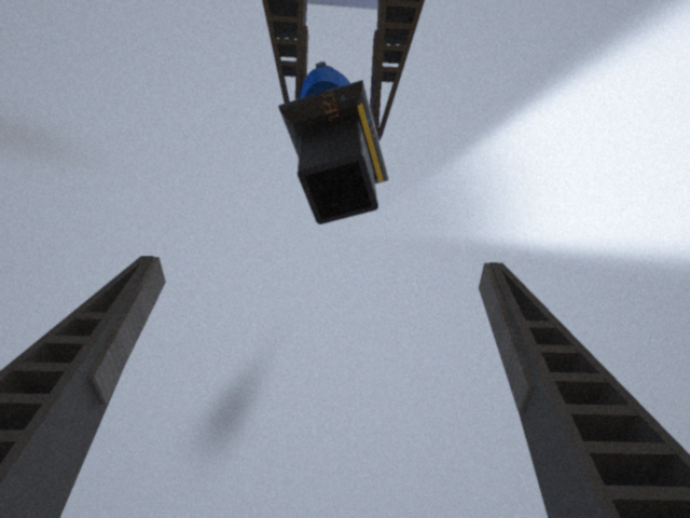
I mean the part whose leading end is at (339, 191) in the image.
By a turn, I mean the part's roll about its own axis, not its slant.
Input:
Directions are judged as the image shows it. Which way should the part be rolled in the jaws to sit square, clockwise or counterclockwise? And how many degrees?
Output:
Clockwise, 19°

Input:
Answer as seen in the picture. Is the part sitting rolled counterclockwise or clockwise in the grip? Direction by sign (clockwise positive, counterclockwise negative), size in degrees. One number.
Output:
-19

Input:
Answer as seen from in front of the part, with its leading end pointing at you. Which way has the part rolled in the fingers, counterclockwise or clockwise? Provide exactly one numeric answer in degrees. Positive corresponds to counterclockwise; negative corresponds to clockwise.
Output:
+19
